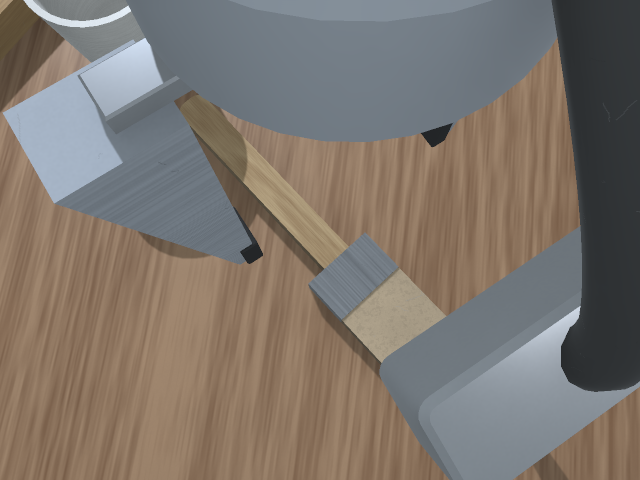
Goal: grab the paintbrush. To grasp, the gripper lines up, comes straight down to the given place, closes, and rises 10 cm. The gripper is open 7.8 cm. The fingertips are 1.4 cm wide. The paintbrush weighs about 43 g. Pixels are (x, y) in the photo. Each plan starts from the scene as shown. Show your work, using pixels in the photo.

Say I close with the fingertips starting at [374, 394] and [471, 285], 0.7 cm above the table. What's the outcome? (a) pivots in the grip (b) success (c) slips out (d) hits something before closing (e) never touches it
Way in: clear.
The fingers overlap it by 0.5 cm from their tips.
Width at the pads: 4.1 cm
Once gripped, the pads press on it head-on.
Weight: about 43 g
Center of mass: [325, 248], 7.2 cm horizontally from the middle of where it's gripped
The pads can hold that.
Answer: b

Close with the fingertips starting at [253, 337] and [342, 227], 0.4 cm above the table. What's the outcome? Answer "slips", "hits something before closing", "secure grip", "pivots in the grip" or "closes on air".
Way in: clear.
The fingers overlap it by 0.9 cm from their tips.
Width at the pads: 1.7 cm
Once gripped, the pads press on it head-on.
Weight: about 43 g
Center of mass: [325, 248], 0.2 cm horizontally from the middle of where it's gripped
The pads can hold that.
Answer: secure grip
